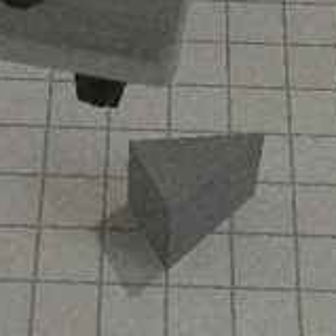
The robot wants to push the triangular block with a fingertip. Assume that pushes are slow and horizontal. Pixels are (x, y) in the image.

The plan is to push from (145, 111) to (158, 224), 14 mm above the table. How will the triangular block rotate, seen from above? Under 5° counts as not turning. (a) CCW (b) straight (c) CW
a

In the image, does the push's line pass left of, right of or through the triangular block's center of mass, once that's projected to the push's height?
Left of it

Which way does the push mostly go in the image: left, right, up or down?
down
